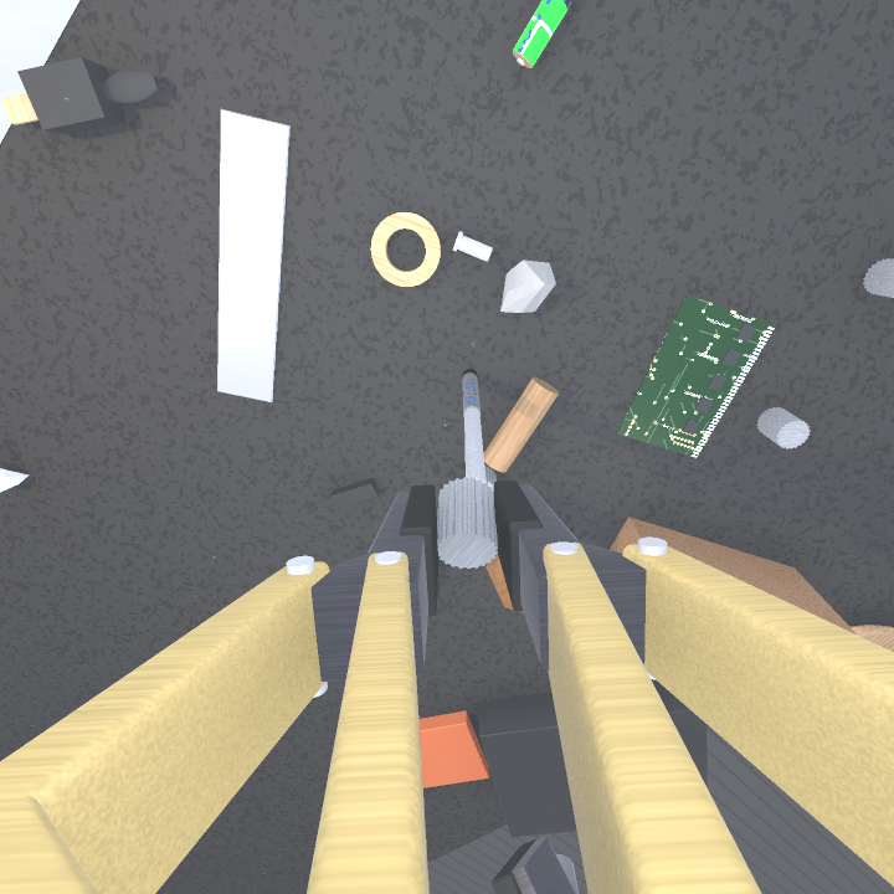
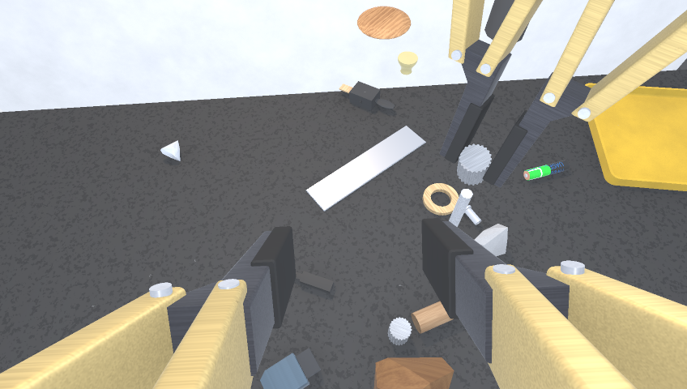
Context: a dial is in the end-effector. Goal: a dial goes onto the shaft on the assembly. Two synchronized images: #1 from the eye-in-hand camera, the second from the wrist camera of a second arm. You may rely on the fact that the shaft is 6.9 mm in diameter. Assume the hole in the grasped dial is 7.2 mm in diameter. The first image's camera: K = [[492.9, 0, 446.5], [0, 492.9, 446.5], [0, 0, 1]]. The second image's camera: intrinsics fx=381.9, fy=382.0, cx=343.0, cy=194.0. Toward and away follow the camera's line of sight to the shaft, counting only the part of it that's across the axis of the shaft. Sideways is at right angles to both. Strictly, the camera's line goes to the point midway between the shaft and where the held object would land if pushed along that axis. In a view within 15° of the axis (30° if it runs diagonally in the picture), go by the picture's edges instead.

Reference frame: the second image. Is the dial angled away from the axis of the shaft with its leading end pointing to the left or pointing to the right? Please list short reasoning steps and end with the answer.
Leading end at (471, 171)
10 mm back along its center line: (473, 165)
If it were straight, that would be at (476, 161)
The difference has a component of 1.2 px to the left
At about 1.85 px/mm, that's 1.2 / 1.85 = 0.6 mm
Its back end leans asin(0.6 / 10) = 3° that way, so its leading end points to the right
Final answer: Right
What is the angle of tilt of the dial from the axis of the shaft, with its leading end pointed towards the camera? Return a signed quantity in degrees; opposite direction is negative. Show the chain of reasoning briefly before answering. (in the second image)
If it were straight, the dial would be seen about 39° from end-on
It's seen about 23° from end-on
Its back end leans 39 - 23 = 16° nearer to the camera, so its leading end points further from the camera
Final answer: -16
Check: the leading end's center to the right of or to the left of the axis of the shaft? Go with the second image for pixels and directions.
Left
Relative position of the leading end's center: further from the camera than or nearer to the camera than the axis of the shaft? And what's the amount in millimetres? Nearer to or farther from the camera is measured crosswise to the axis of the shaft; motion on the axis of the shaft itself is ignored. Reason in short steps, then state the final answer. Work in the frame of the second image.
The second image: leading end at (471, 171), shaft at (466, 193)
The first image: leading end at (466, 496), shaft at (476, 487)
Let g be the gap along the axis, d the offset away from the second image's camera, and s the offset to the right in the second image
s ≈ -2.4 mm
In the second image it looks 12.7 mm out along the axis: 0.59 g + 0.81 d + 0.01 s = 12.7
In the first image it looks 2.6 mm out along the axis: 0.51 g - 0.86 d - 0.1 s = 2.6
Solving: g = 14.0 mm, d = 5.5 mm
Final answer: Further, 5.5 mm
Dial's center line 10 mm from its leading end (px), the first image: (466, 523)
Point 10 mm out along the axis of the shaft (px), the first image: (477, 503)
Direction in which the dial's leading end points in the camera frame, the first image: [0.03, -0.68, 0.73]
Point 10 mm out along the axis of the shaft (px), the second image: (471, 184)
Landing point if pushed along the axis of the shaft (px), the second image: (466, 185)
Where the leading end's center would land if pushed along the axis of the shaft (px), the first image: (466, 474)
